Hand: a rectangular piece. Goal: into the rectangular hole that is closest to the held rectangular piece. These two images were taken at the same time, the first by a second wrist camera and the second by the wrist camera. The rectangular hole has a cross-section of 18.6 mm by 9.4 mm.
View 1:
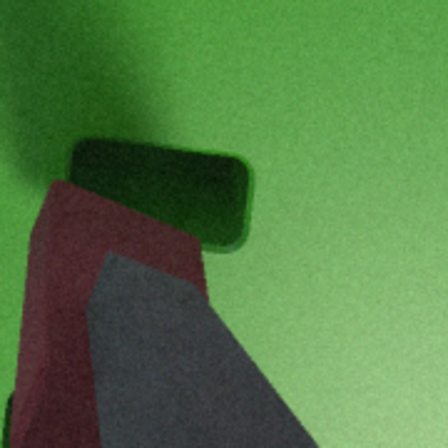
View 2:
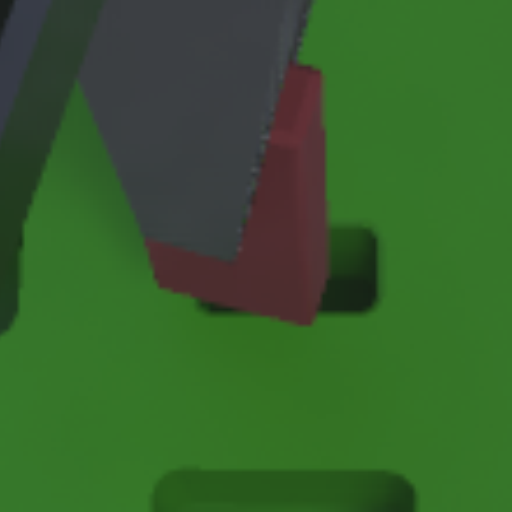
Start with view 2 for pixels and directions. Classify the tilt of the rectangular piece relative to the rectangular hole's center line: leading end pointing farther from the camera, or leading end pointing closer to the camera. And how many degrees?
Closer, 2°

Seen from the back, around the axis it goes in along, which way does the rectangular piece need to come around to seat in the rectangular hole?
Counterclockwise

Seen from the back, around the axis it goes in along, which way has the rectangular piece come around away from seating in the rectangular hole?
Clockwise

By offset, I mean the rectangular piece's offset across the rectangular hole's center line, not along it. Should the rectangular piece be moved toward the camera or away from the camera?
away from the camera

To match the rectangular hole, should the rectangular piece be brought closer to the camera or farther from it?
Farther
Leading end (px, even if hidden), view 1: (115, 237)
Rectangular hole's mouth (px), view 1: (157, 194)
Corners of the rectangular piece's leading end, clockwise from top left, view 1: (58, 185), (191, 241), (172, 290), (38, 234)
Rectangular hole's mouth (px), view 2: (286, 266)
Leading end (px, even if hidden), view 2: (242, 278)
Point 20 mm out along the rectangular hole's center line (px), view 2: (278, 199)
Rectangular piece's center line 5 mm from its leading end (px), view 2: (239, 260)
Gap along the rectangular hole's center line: 0.005 m
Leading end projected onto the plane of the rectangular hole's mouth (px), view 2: (245, 293)
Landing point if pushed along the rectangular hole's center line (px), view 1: (114, 217)
